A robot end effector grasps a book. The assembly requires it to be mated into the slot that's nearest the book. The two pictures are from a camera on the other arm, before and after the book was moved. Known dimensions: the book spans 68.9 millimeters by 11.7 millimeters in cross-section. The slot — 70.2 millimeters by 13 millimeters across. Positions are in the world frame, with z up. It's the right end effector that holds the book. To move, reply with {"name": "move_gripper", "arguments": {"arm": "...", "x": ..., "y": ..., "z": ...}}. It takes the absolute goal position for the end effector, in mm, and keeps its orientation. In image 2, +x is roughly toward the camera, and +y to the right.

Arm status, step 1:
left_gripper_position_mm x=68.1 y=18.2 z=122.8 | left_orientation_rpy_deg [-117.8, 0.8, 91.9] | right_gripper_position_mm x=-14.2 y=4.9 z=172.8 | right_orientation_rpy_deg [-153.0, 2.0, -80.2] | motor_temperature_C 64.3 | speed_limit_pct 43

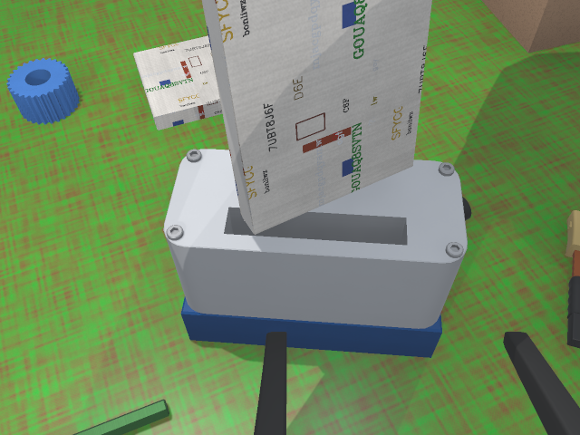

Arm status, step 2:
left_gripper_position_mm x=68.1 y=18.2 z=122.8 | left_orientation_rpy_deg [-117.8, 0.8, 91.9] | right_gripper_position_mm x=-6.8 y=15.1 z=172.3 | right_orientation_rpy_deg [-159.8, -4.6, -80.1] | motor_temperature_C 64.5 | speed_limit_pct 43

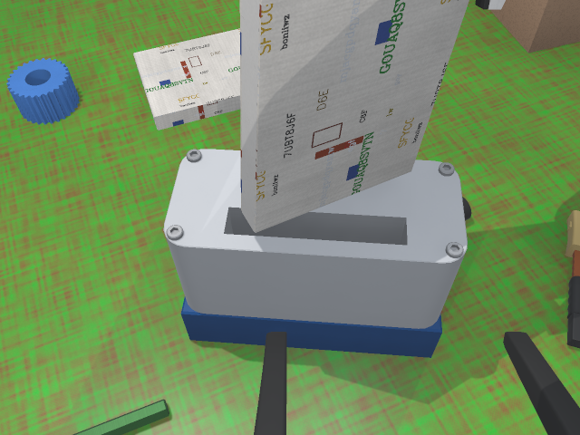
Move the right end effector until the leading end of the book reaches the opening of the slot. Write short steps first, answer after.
Now at x=-6.8 y=15.1 z=172.3
Move by x=8.5 y=-4.9 z=-11.1
x: -6.8 + 8.5 = 1.7
y: 15.1 - 4.9 = 10.2
z: 172.3 - 11.1 = 161.2
So: {"name": "move_gripper", "arguments": {"arm": "right", "x": 1.7, "y": 10.2, "z": 161.2}}
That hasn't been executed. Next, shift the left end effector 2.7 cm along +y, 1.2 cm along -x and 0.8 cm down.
{"name": "move_gripper", "arguments": {"arm": "left", "x": 56.1, "y": 45.2, "z": 114.8}}
